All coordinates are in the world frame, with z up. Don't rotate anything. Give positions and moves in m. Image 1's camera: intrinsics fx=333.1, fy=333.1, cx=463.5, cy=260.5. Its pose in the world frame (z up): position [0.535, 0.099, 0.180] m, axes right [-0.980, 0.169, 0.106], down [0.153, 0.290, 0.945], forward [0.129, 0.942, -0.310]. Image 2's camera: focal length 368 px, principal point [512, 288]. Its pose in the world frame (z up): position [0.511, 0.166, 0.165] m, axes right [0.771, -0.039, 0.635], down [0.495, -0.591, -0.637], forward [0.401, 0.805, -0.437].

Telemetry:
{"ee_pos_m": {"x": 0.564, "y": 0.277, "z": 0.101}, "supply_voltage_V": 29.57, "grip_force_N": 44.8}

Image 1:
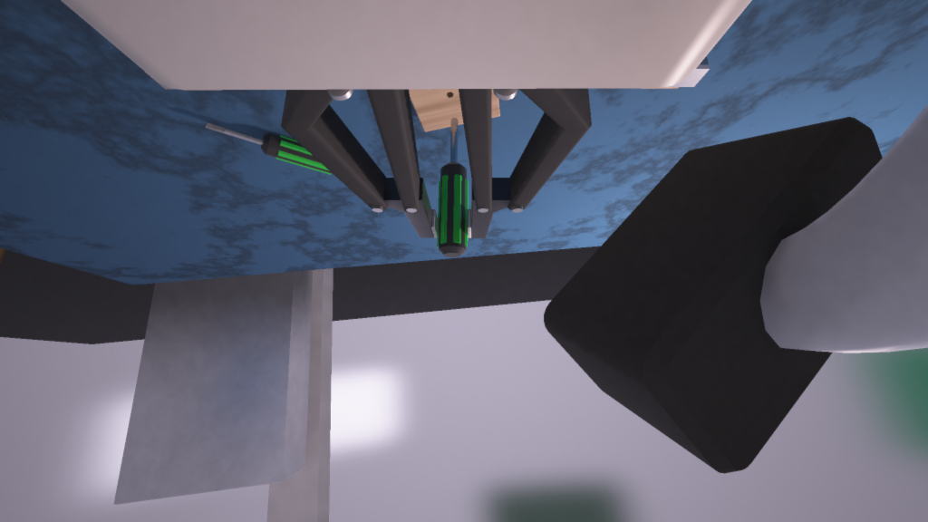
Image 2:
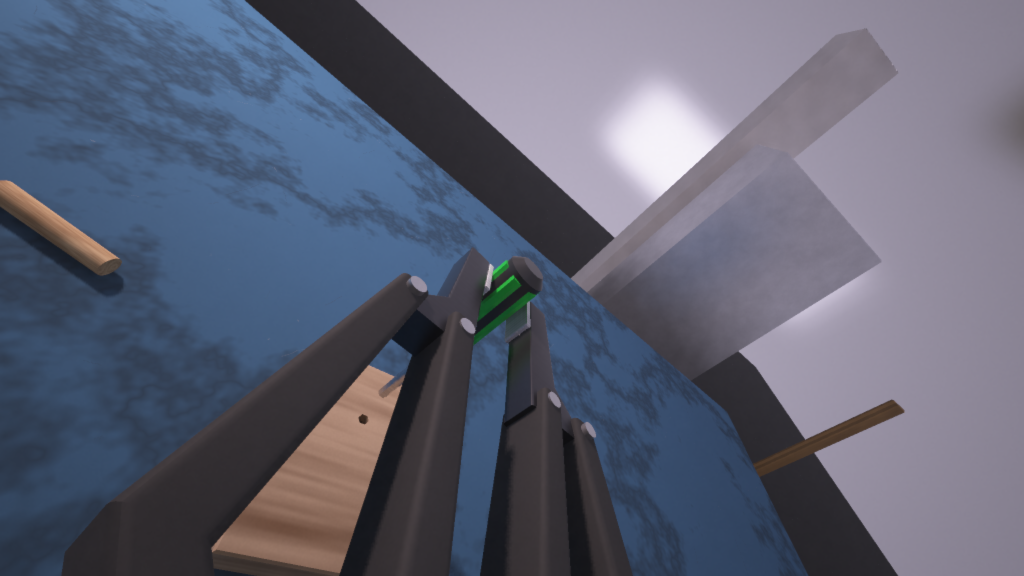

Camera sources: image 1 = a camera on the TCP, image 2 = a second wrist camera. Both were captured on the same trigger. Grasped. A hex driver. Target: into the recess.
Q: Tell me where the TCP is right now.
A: {"x": 0.564, "y": 0.277, "z": 0.101}
